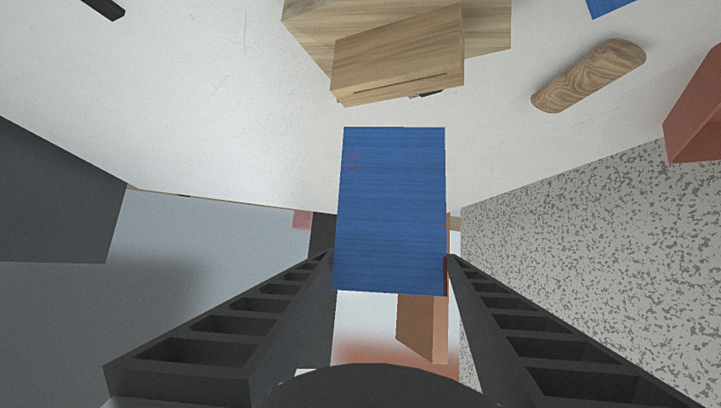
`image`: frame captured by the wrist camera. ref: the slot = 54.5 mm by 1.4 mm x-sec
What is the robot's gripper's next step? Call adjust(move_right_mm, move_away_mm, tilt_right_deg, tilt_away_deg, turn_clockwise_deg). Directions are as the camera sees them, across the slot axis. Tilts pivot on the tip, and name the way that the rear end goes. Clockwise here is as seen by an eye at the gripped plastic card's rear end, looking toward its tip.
adjust(0.0, 0.1, -2, 1, -20)
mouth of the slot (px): (396, 84)
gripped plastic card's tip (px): (393, 127)
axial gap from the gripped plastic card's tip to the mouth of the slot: 26 mm
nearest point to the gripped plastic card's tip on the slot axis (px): (393, 127)
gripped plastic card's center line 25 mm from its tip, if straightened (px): (390, 170)
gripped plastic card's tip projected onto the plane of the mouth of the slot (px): (396, 84)
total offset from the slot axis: 0 mm
